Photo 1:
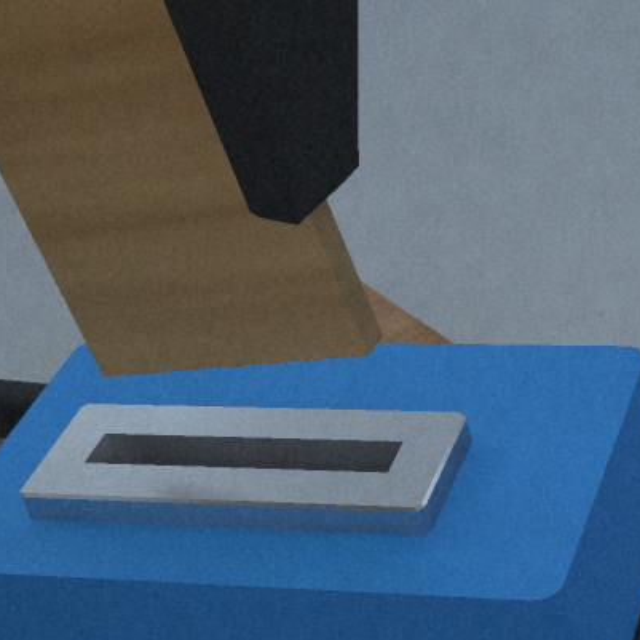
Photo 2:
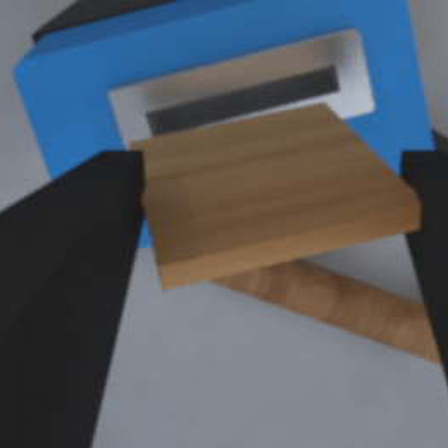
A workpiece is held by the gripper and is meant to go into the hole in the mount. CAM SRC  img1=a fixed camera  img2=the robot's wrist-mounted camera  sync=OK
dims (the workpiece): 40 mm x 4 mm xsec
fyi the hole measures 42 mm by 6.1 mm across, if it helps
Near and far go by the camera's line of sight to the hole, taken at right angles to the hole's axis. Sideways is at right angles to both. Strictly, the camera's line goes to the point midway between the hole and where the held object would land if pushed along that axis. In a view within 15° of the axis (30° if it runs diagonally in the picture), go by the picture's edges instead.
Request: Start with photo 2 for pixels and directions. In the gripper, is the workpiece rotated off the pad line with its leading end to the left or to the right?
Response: left
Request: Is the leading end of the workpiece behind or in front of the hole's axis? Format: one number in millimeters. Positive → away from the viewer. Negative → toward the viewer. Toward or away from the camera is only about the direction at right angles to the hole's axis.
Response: 1.4
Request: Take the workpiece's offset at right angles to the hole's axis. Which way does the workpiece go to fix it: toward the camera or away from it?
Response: Toward the camera, 1.4 mm.
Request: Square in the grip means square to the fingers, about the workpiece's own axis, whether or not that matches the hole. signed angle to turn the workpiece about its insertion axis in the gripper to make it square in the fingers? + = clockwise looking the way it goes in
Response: +8°
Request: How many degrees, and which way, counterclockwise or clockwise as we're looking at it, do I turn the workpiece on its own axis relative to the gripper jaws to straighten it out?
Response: 8 degrees clockwise
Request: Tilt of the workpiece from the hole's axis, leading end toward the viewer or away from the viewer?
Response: toward
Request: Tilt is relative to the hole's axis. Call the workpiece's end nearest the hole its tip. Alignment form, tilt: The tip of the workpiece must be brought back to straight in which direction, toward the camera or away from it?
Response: The tip must be brought back 2° away from the camera.
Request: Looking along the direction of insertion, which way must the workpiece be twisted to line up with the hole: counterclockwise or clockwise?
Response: counterclockwise
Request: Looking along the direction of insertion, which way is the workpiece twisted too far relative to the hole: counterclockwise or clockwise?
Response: clockwise
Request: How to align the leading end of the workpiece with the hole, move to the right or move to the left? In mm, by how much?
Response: right, 3.3 mm
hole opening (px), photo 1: x=241, y=452
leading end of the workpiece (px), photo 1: x=239, y=358
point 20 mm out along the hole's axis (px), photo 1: x=197, y=322
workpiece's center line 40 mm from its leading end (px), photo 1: x=100, y=58
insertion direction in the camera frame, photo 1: [0.14, 0.80, 0.59]
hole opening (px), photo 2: x=243, y=102
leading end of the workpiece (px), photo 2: x=229, y=130
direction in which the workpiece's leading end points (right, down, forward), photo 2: [-0.23, -0.34, 0.91]
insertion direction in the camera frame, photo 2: [-0.05, -0.33, 0.94]
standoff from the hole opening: 14.1 mm
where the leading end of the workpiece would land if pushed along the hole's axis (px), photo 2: x=228, y=109
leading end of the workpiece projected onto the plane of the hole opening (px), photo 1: x=269, y=448
